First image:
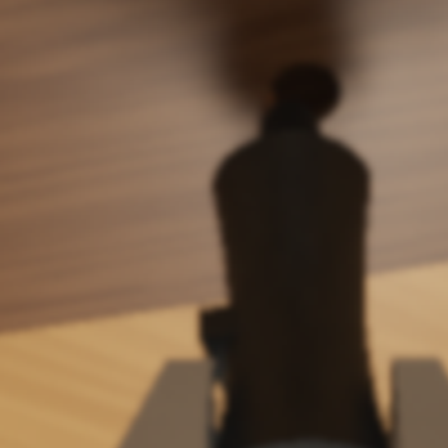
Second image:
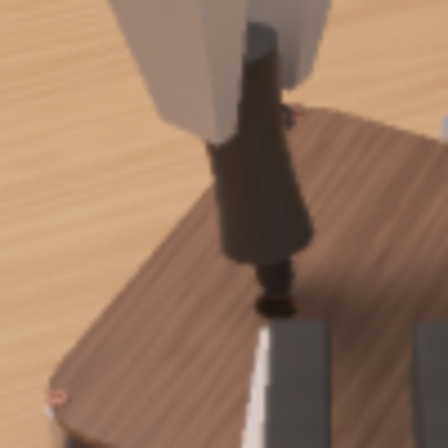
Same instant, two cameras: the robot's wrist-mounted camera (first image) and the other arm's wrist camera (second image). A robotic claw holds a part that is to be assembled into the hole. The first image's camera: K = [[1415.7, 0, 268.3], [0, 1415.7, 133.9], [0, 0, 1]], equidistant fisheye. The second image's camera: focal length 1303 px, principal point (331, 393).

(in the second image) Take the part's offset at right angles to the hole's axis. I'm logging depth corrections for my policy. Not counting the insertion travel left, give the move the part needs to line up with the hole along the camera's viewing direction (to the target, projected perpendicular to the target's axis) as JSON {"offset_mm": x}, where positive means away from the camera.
{"offset_mm": -3}
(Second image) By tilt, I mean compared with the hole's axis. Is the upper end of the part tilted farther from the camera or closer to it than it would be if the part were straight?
farther
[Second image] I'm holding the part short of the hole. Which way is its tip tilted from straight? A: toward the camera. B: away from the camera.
A
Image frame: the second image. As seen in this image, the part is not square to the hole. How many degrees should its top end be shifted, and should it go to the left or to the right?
11.5 degrees, to the right
